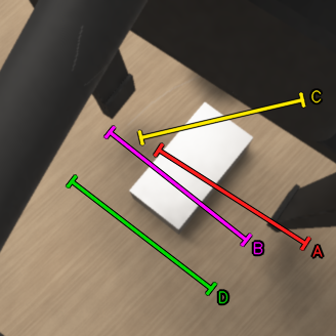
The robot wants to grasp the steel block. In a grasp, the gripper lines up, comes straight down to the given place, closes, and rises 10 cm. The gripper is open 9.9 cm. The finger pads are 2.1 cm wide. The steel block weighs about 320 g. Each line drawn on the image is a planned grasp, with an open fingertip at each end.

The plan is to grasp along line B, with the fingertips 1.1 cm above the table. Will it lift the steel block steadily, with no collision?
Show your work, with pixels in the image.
Open fingertips: (109, 132) and (246, 240)
Way in: clear.
The fingers overlap it by 0.6 cm from their tips.
Width at the pads: 3.3 cm
Once gripped, the pads press on it head-on.
Weight: about 320 g
Center of mass: (191, 168), 1.4 cm horizontally from the middle of where it's gripped
The pads can hold that.
Answer: Yes
